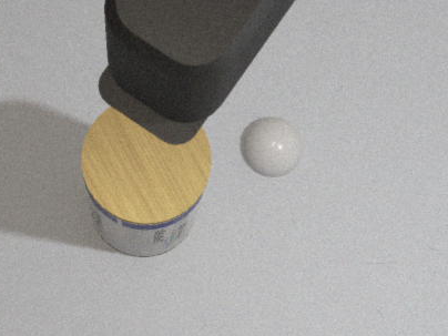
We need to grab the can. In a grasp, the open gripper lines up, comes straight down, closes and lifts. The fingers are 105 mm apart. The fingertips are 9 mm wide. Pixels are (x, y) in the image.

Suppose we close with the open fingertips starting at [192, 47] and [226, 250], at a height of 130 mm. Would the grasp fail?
Yes.
